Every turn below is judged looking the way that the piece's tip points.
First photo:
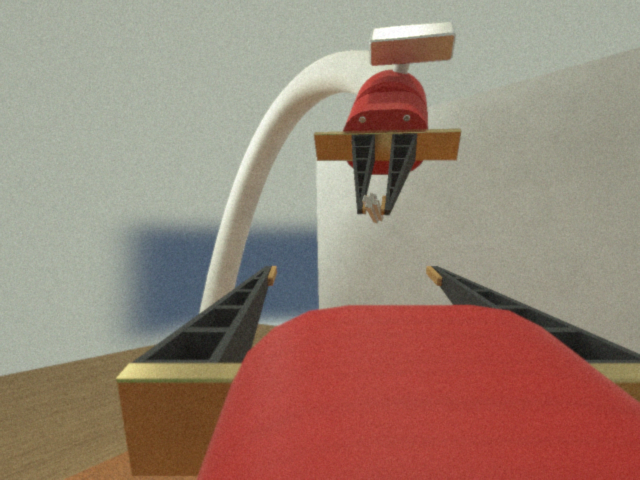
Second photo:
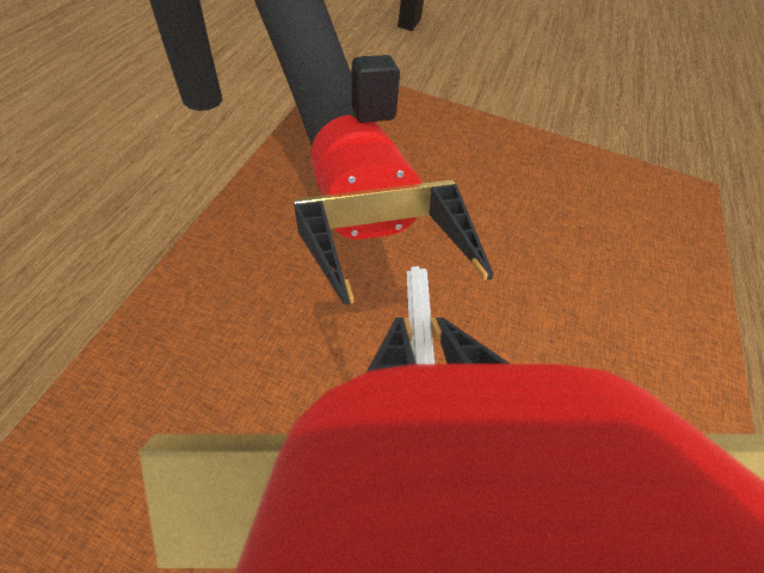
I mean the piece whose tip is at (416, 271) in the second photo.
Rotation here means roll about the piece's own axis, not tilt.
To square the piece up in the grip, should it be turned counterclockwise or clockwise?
Clockwise
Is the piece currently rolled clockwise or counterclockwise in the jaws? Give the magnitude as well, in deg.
16.6° counterclockwise
